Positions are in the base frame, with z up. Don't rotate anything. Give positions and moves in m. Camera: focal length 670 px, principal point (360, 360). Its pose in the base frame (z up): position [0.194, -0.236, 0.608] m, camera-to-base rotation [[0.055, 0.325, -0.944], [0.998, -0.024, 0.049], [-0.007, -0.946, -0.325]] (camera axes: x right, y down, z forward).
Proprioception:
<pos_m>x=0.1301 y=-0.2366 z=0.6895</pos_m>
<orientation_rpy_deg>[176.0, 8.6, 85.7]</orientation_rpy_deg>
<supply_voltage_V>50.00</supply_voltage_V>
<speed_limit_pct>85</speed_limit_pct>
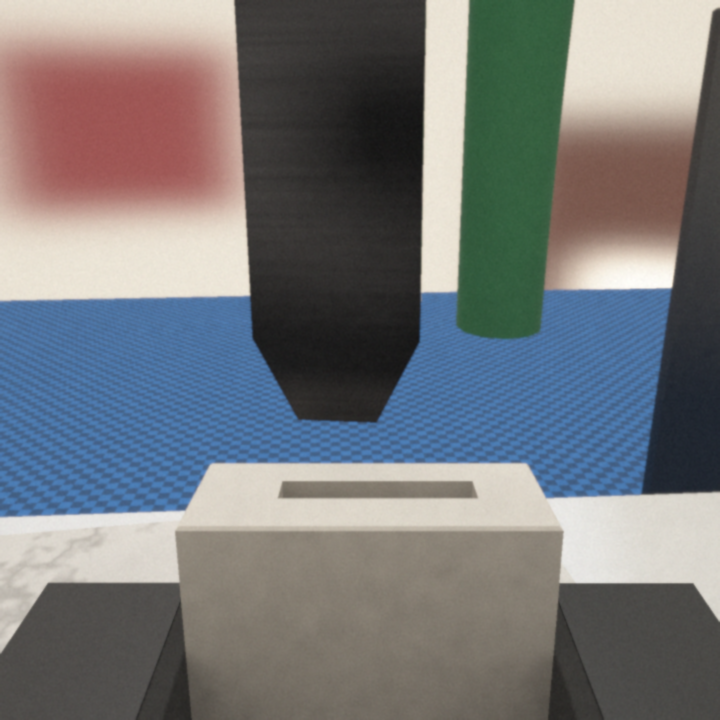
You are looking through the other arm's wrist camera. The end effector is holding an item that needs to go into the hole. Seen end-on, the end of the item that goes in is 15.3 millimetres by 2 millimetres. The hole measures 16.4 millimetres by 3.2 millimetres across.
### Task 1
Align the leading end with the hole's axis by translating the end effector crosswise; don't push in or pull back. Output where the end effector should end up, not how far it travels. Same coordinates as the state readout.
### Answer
x=0.1386 y=-0.2335 z=0.6900
